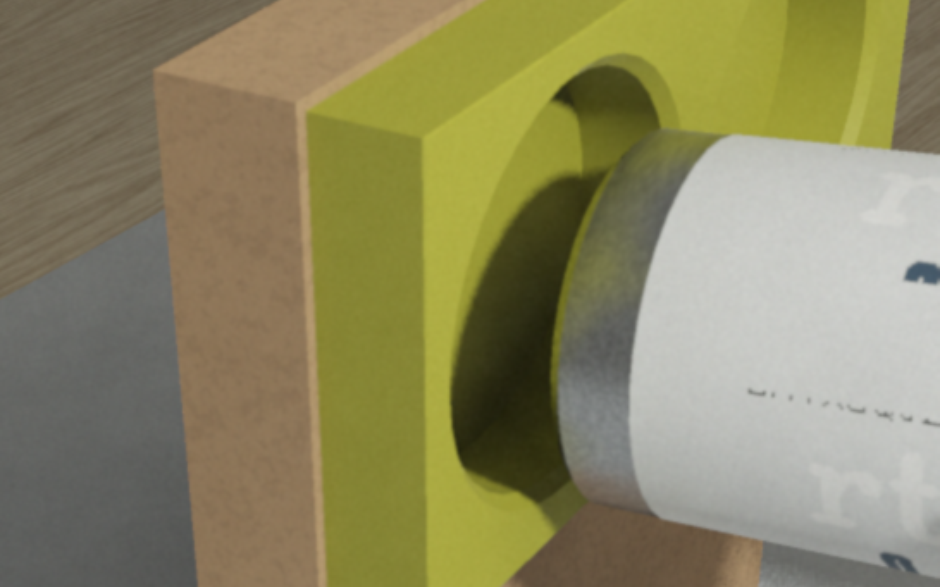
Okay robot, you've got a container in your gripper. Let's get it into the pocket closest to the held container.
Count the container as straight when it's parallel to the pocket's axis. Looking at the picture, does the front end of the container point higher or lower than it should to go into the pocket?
lower
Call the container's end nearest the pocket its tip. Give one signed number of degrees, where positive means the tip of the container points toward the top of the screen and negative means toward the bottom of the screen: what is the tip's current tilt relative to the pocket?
-6
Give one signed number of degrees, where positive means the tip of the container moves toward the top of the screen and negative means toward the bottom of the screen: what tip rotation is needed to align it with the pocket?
6
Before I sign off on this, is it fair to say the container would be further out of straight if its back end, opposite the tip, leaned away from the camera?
Yes
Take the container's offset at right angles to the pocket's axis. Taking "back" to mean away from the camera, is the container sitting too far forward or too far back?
too far back
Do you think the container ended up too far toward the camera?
No
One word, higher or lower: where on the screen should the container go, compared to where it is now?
higher
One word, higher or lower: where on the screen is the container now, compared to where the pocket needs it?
lower
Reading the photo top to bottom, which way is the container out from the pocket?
Toward the bottom
